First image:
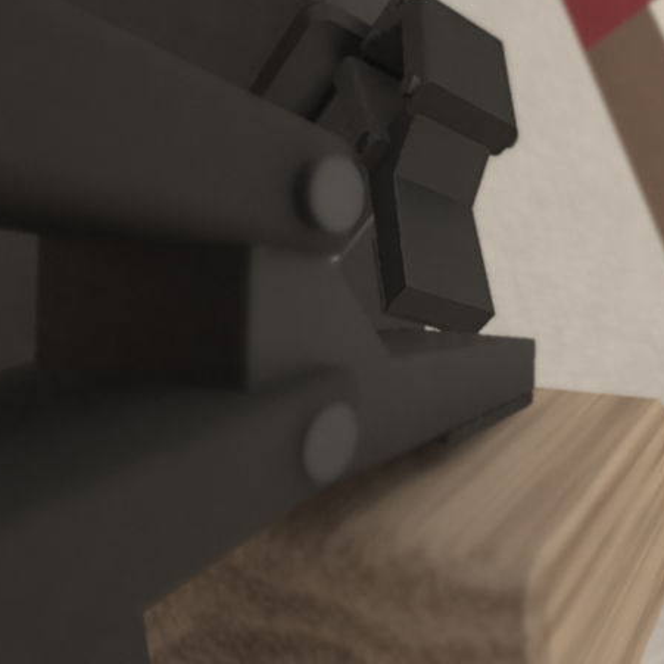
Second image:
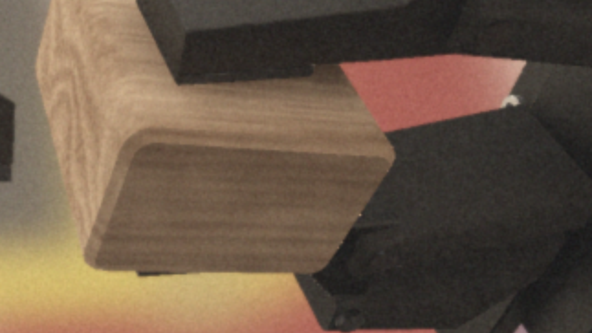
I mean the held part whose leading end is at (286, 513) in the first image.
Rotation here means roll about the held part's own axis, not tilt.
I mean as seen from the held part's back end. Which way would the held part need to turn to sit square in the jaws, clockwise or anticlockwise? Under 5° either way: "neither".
clockwise
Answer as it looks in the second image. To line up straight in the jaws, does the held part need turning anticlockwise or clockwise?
anticlockwise
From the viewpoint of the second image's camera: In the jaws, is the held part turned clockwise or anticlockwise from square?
clockwise
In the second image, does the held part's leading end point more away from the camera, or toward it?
toward
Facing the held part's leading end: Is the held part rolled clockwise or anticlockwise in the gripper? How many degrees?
9° clockwise
